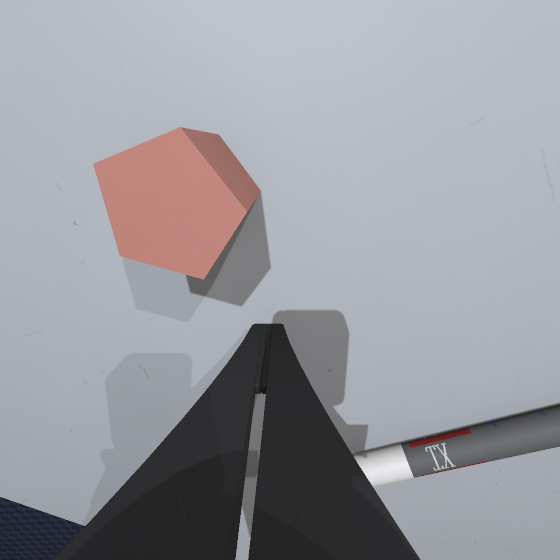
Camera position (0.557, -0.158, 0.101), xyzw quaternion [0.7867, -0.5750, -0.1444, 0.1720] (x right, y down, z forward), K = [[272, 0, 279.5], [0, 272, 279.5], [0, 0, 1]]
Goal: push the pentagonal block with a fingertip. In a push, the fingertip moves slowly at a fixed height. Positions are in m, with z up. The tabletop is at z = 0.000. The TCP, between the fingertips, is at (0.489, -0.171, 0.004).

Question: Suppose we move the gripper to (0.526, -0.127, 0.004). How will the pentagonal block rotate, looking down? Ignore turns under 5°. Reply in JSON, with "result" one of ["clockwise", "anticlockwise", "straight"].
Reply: {"result": "clockwise"}

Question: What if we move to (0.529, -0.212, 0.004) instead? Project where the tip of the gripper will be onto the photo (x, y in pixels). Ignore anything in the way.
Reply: (400, 271)
